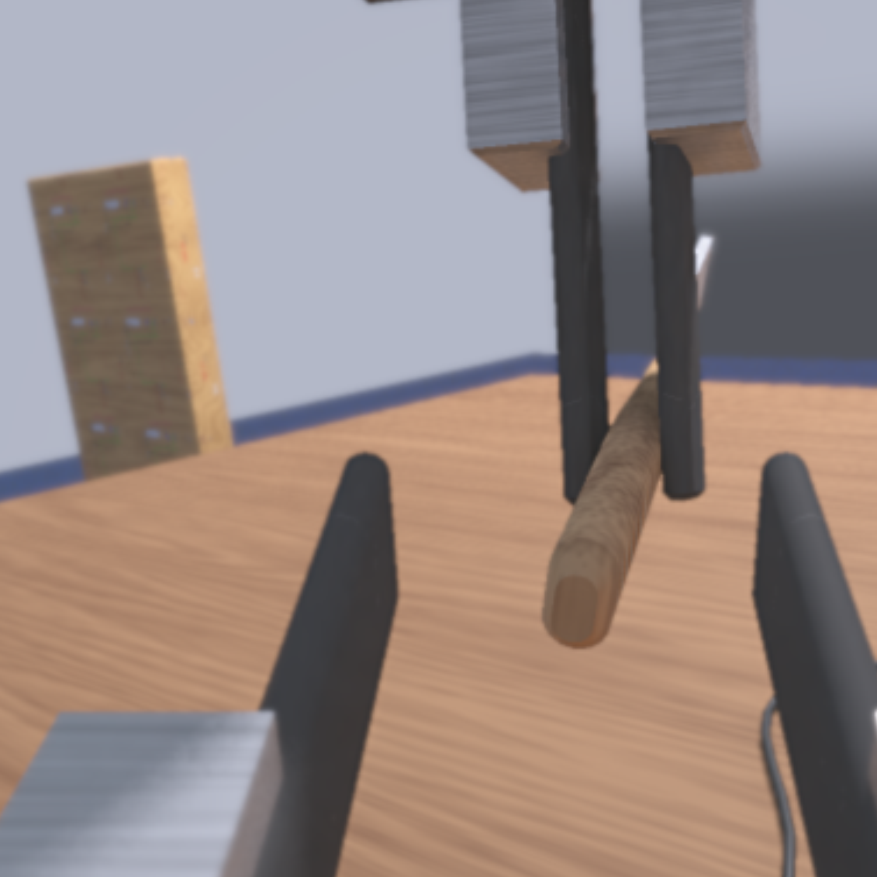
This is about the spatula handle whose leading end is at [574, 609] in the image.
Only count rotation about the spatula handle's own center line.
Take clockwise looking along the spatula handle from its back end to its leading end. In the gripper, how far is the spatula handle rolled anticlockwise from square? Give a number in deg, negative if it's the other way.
+15

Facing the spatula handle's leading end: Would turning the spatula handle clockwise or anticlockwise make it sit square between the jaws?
Anticlockwise

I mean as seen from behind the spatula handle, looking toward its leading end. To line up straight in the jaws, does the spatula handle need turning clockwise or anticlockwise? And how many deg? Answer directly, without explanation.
Clockwise, 15°

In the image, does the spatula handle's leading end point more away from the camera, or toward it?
Toward
